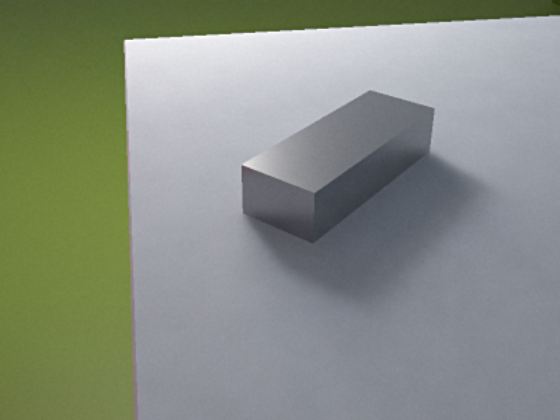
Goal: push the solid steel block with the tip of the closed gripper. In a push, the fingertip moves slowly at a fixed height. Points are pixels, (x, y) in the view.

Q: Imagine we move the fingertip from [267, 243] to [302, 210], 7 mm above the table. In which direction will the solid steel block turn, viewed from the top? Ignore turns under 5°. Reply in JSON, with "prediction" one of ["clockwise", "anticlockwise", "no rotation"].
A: {"prediction": "no rotation"}
